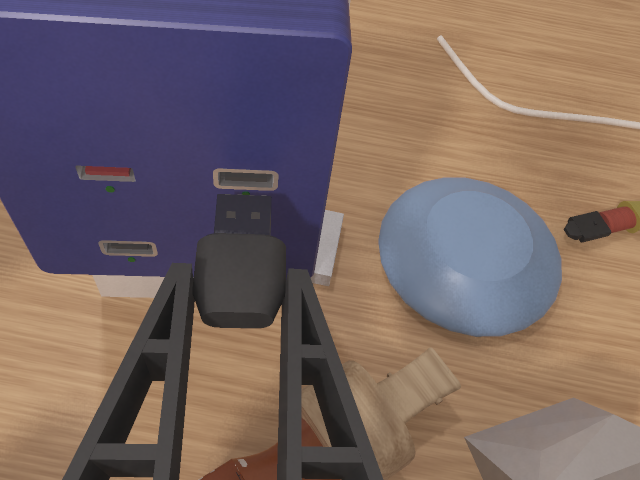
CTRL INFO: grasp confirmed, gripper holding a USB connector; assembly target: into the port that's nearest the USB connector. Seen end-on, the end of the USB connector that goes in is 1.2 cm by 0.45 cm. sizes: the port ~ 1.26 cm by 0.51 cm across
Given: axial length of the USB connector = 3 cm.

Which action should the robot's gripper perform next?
It's lined up and straight, so push it straight in.
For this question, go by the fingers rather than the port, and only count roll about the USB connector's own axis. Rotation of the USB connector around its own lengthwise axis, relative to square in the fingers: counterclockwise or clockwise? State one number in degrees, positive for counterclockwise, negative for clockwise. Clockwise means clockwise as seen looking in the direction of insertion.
2
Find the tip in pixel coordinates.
(244, 200)
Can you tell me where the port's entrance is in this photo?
(245, 179)
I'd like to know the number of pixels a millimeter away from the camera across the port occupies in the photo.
2.7
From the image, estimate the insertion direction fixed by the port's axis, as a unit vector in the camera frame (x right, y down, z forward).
[-0.02, -0.84, 0.55]
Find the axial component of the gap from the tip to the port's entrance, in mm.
6
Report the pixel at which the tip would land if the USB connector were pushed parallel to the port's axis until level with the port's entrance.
(245, 179)
